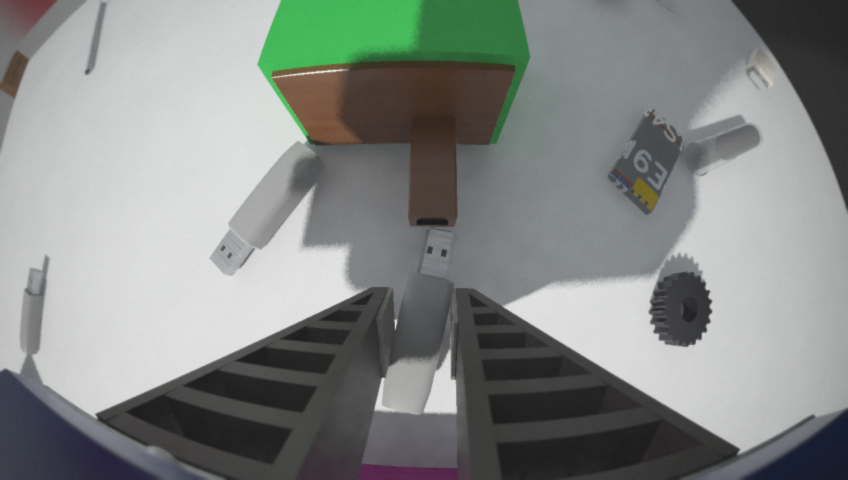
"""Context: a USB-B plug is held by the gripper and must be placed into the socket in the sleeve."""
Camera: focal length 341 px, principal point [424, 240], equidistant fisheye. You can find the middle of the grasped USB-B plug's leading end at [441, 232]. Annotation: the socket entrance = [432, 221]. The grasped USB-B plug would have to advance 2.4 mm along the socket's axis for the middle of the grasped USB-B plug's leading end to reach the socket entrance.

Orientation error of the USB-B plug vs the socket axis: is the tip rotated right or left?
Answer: right
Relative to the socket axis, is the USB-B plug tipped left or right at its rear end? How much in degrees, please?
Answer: left, 11°
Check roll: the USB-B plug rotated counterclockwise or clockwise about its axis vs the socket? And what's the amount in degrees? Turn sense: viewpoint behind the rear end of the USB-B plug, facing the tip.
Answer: counterclockwise, 3°
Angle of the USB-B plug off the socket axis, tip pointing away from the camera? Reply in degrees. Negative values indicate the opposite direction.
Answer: 1
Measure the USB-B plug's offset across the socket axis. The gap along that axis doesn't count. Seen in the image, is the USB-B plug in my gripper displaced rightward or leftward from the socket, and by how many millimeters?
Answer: Rightward, 2.4 mm
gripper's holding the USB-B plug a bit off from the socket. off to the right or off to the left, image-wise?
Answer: to the right
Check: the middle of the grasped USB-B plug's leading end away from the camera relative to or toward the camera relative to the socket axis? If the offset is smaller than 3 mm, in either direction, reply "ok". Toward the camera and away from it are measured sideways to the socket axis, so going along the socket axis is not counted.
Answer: ok
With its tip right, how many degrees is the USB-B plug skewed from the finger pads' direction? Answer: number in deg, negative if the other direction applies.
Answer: 11
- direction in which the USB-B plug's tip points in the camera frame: [0.21, -0.95, 0.21]
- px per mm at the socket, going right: 4.0
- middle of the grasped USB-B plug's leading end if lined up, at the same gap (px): [432, 231]
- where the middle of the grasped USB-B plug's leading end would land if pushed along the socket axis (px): [441, 223]
